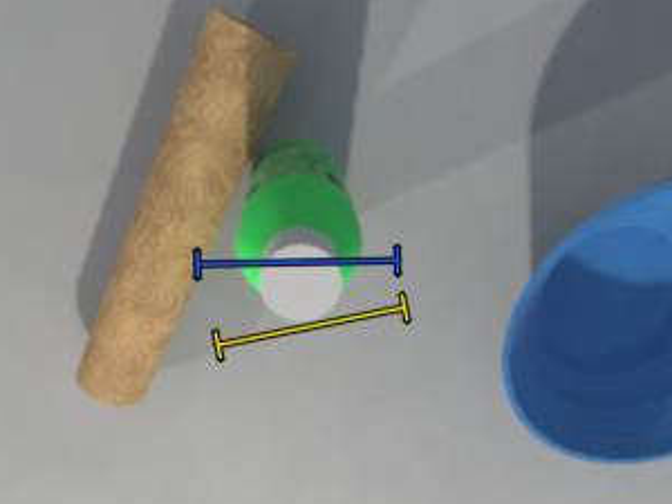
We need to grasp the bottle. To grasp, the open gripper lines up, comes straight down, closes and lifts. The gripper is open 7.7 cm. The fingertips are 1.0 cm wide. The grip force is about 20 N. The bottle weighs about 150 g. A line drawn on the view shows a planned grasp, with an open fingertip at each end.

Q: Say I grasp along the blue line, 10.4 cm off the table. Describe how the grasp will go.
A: It's held firmly, and lifts cleanly.
